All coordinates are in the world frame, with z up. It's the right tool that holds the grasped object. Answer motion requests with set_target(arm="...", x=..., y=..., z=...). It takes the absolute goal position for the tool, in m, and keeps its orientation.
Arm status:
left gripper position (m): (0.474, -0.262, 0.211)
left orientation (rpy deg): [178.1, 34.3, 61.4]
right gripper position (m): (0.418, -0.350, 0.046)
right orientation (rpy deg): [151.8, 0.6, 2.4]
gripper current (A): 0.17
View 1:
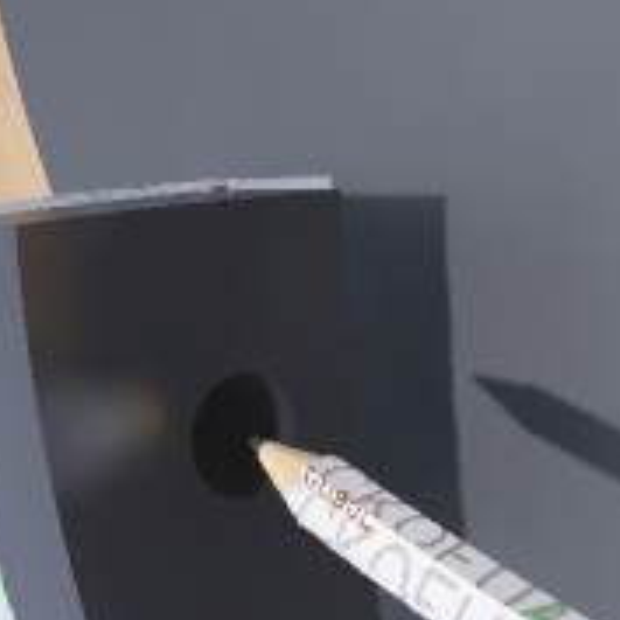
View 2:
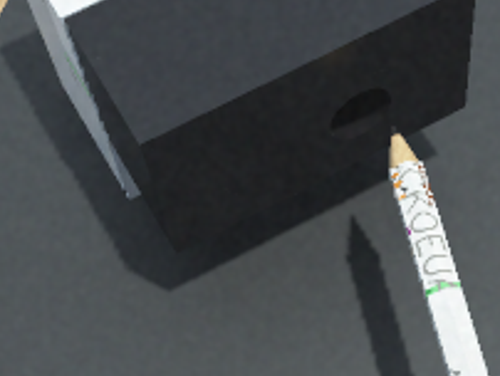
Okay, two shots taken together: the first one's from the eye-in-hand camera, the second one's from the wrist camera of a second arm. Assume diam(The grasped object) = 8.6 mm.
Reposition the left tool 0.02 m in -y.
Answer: set_target(arm="left", x=0.474, y=-0.282, z=0.211)
